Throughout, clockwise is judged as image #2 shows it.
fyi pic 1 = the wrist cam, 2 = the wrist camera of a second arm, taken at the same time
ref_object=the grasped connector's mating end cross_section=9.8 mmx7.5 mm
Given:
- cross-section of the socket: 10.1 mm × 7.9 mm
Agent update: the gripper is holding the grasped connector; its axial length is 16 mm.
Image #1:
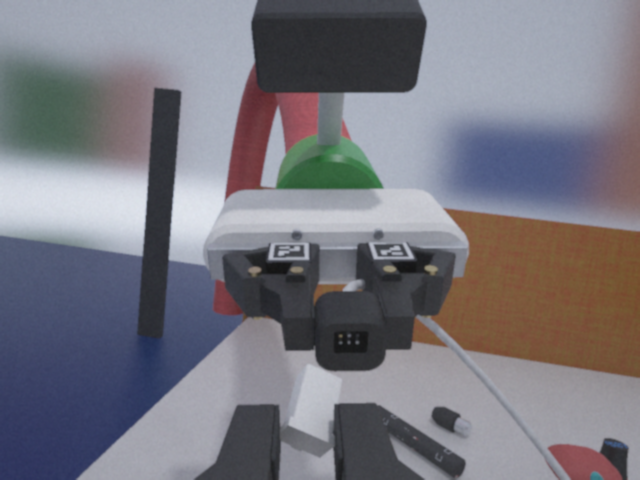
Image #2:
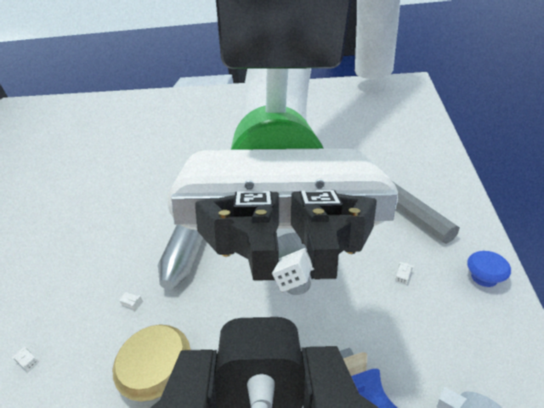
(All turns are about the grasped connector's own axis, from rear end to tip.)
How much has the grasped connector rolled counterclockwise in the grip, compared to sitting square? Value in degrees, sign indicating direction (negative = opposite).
24

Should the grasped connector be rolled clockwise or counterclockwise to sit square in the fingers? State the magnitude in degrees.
Clockwise, 24 degrees
